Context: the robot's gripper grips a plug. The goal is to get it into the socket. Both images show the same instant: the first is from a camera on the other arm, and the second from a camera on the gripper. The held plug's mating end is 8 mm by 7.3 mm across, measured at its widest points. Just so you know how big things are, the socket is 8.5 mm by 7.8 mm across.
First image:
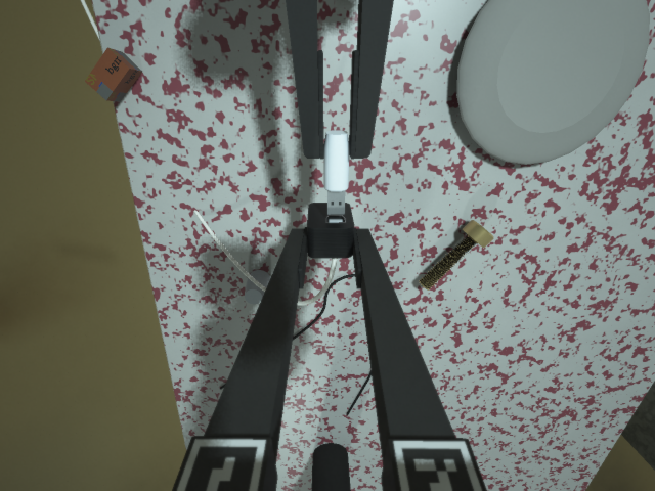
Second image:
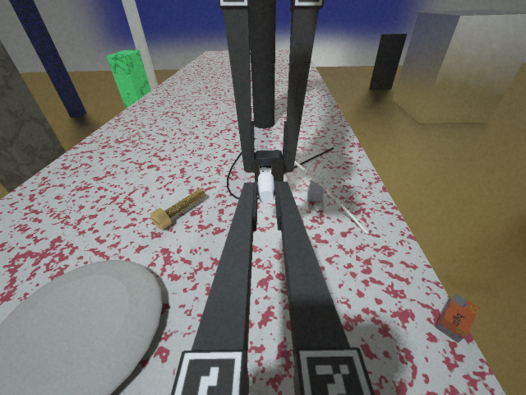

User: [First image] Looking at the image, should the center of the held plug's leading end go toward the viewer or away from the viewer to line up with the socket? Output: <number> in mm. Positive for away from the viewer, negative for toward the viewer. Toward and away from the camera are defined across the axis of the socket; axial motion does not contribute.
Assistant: 0.0
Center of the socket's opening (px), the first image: [335, 218]
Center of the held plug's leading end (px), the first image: [335, 211]
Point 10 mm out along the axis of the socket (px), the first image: [335, 199]
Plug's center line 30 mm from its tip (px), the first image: [336, 147]
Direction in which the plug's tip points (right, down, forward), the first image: [0.00, 0.86, 0.51]
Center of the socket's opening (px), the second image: [265, 170]
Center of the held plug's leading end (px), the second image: [265, 172]
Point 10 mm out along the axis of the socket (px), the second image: [265, 176]
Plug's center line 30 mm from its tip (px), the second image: [266, 192]
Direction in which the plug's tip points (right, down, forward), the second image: [0.00, -0.52, 0.86]
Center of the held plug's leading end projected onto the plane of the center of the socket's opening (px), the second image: [265, 170]
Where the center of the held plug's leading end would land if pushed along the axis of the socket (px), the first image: [335, 218]
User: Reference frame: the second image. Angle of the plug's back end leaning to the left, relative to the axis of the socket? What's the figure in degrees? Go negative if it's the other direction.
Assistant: 0
